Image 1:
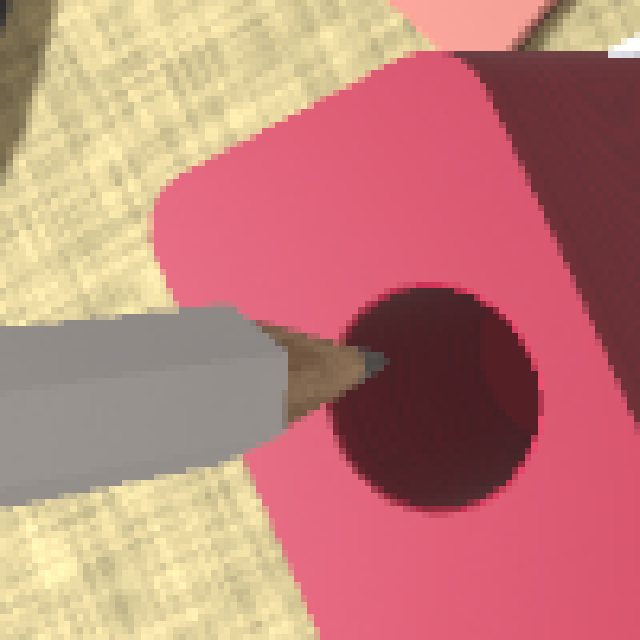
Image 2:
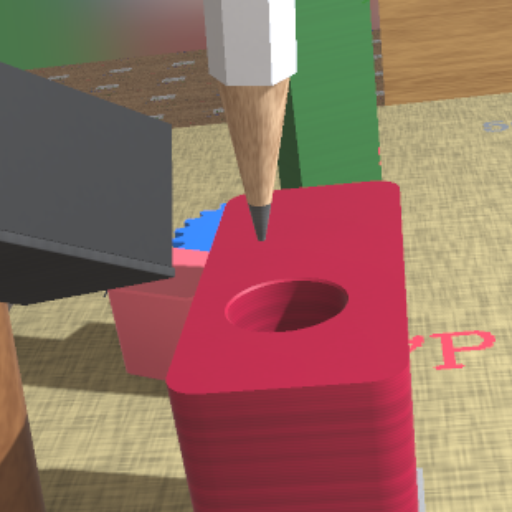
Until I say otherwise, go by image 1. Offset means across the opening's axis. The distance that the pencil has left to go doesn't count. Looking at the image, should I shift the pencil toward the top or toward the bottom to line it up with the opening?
Shift it toward the bottom of the image.
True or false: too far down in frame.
False
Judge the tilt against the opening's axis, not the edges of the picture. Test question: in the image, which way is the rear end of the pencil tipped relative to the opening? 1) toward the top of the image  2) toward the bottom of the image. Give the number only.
1
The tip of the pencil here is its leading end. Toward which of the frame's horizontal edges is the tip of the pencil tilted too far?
Toward the bottom edge
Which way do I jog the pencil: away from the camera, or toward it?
away
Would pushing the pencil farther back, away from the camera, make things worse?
No
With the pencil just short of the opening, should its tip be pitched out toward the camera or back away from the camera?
Back away from the camera
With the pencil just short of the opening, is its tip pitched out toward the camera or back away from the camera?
Out toward the camera
